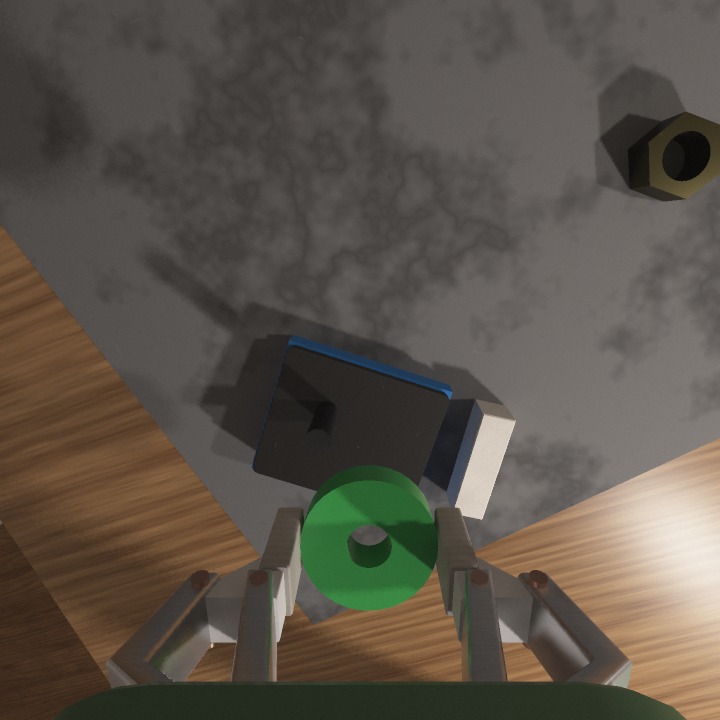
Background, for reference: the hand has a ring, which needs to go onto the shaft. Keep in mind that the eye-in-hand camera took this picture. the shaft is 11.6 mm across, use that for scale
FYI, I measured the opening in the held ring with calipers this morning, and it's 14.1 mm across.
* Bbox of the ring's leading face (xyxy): [306, 465, 432, 584]
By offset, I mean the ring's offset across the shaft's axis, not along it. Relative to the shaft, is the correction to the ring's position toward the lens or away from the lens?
Toward the lens
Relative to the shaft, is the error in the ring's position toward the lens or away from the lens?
Away from the lens
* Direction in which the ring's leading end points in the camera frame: [0.00, -0.11, 0.99]
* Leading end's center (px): (369, 525)
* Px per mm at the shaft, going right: 2.3
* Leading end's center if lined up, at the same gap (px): (302, 491)
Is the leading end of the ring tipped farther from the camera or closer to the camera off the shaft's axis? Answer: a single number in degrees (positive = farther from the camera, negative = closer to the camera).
3
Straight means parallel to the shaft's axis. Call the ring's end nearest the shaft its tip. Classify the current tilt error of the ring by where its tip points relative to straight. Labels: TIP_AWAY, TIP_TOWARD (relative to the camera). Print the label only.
TIP_AWAY
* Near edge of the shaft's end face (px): (319, 429)
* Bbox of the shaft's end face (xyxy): [304, 429, 330, 454]
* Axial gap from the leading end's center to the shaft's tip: 42.9 mm
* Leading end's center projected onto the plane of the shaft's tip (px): (369, 468)
